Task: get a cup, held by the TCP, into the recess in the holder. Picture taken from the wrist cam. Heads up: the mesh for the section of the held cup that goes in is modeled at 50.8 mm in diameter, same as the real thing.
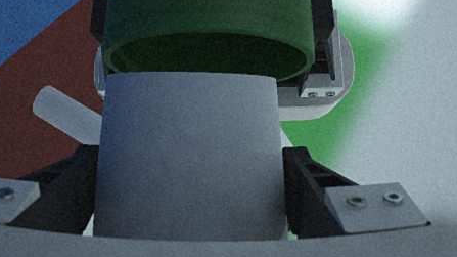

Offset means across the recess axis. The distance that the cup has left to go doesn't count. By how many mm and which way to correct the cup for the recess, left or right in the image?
5.2 mm right
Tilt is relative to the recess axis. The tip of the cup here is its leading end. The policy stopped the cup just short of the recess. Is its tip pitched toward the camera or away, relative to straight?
Its tip is pitched toward the camera.
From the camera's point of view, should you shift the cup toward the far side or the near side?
The far side
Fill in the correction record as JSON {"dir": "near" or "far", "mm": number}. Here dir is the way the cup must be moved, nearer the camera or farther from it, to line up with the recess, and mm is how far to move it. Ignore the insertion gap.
{"dir": "far", "mm": 2.8}
